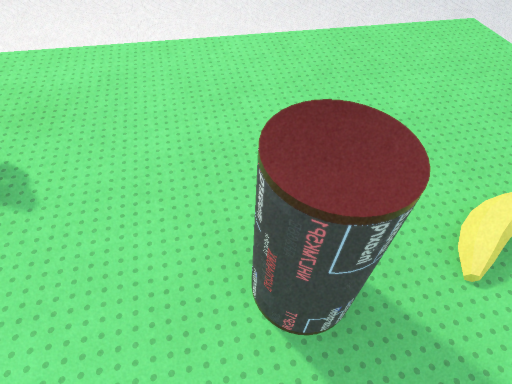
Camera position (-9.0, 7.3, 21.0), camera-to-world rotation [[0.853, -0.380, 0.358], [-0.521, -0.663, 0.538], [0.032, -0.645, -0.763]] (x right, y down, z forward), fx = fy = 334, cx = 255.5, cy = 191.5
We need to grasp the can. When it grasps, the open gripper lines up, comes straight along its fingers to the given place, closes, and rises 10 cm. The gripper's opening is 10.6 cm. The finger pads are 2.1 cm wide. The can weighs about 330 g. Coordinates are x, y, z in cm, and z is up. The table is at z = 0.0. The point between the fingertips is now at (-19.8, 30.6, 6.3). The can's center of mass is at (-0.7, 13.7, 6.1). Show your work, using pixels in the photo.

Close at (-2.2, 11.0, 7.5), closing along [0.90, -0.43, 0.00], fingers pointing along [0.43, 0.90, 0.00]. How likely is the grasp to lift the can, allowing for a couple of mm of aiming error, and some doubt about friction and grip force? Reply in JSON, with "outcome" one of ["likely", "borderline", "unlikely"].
Open fingertips: (211, 284) and (447, 264)
Their height above the table: 7.5 cm
Way in: clear.
The fingers overlap it by 0.3 cm from their tips.
They only catch its edge, so the first finger pushes it aside.
Answer: {"outcome": "unlikely"}
